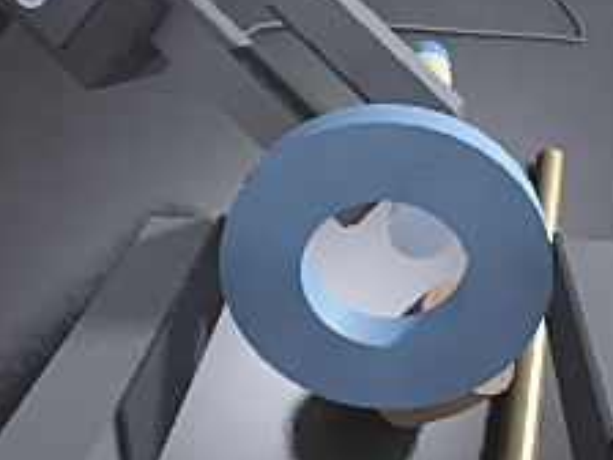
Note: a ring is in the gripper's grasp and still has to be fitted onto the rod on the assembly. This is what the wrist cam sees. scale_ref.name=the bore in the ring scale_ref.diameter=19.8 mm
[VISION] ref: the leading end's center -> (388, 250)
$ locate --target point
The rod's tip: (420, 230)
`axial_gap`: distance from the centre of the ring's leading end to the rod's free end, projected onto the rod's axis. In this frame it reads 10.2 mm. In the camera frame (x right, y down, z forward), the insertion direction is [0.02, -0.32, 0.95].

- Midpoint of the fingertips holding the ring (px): (387, 263)
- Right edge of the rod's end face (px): (452, 233)
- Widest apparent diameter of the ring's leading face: 315 px
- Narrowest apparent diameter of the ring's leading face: 273 px
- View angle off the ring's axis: 32 degrees
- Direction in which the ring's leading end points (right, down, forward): [0.03, -0.37, 0.93]
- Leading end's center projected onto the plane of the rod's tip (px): (392, 214)
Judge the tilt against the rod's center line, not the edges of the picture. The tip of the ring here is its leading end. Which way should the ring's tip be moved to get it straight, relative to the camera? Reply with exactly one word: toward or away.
away
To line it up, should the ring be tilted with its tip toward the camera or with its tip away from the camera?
Tilt it 3° with its tip away from the camera.
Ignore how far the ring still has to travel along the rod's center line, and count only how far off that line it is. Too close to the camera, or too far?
Too close.
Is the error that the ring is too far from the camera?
No
